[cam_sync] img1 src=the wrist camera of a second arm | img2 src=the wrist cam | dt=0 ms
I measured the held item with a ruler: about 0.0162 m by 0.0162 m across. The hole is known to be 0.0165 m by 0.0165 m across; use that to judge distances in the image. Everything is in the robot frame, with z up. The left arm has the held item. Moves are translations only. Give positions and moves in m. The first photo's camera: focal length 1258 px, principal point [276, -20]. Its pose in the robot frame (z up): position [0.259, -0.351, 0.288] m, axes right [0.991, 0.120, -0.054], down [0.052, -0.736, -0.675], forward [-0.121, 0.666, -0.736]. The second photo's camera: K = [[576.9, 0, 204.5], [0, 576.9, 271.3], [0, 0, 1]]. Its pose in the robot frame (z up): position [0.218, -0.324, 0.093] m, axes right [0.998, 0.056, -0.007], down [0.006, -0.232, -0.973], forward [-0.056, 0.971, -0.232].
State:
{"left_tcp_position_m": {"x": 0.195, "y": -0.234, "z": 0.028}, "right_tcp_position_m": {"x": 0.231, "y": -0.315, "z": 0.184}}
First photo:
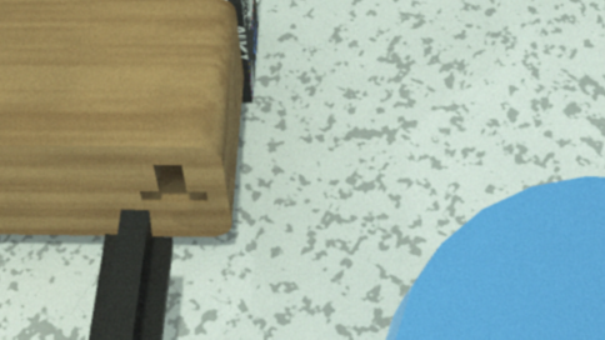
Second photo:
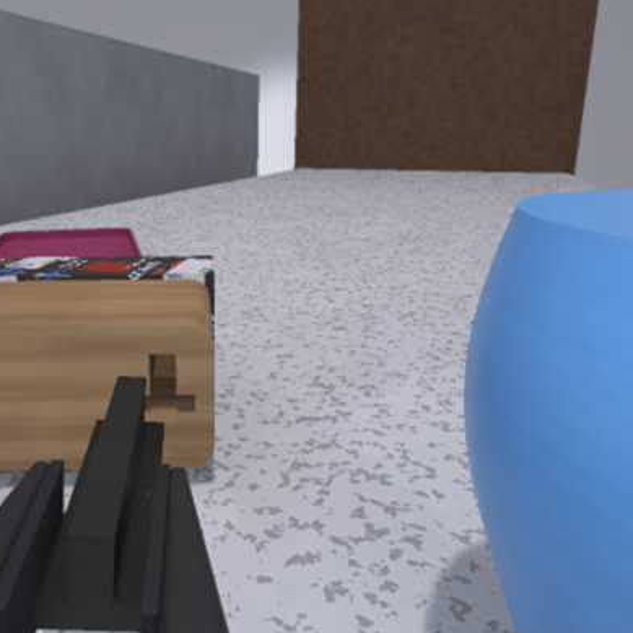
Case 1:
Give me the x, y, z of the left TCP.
{"x": 0.195, "y": -0.234, "z": 0.028}
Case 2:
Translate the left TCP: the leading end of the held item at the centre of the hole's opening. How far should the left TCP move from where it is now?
{"x": 0.006, "y": 0.012, "z": 0.001}
